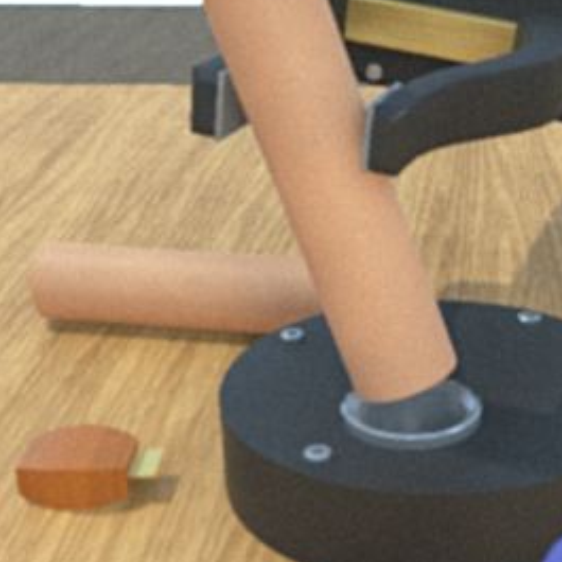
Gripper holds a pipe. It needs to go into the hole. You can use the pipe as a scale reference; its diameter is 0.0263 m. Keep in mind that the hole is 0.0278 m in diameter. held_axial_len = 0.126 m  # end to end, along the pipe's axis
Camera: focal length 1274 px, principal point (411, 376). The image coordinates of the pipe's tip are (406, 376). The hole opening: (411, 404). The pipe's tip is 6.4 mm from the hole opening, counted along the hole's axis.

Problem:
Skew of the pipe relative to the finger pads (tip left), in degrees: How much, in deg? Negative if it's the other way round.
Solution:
-27
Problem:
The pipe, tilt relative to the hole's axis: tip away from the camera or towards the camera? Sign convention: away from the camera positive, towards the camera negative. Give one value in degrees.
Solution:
-4
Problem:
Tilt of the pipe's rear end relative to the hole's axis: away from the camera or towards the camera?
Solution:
Away
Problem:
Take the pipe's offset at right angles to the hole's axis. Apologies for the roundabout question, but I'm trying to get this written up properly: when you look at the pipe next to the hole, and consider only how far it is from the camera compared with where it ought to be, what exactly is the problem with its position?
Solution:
It's too far from the camera
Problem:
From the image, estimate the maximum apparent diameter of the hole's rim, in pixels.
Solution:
111
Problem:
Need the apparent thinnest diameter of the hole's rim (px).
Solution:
51
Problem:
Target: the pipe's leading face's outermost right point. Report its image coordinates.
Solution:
(456, 360)
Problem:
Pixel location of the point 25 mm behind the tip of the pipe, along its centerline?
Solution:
(372, 286)
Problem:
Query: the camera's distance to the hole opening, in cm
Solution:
31.8 cm
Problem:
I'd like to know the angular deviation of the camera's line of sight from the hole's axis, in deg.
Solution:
63
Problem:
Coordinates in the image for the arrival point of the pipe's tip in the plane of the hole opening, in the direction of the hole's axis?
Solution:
(406, 398)
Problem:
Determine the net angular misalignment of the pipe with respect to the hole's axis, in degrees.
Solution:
19
